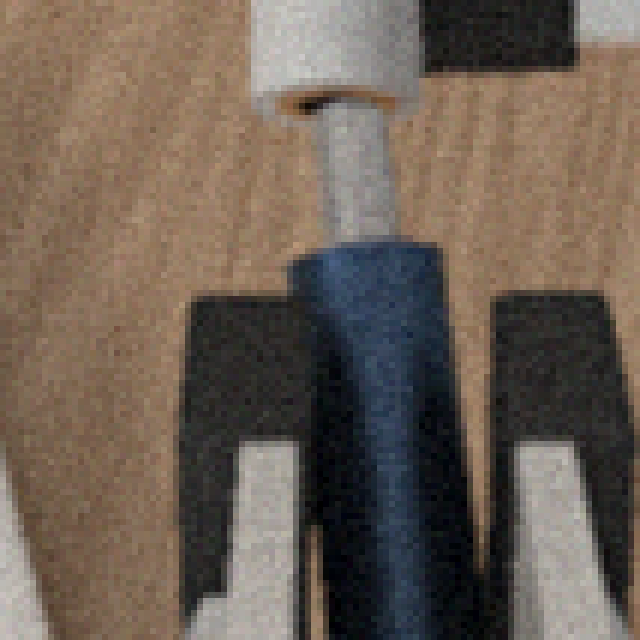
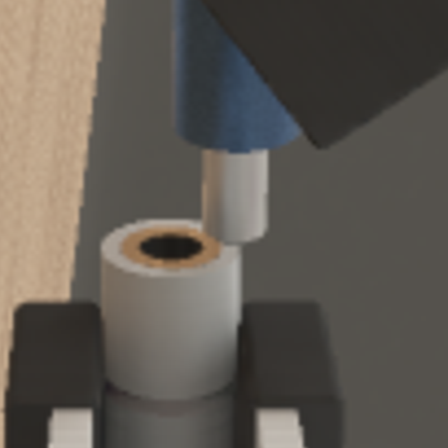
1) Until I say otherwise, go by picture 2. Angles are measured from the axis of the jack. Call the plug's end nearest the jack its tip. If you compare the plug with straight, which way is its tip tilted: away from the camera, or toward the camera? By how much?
Away from the camera, 6 degrees

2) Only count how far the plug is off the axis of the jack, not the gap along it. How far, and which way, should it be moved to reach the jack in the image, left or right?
5 mm left

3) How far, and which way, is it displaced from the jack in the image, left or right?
5 mm right

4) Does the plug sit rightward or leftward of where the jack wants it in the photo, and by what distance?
Rightward, 5 mm

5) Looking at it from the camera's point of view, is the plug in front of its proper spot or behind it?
front

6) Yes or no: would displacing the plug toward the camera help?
No
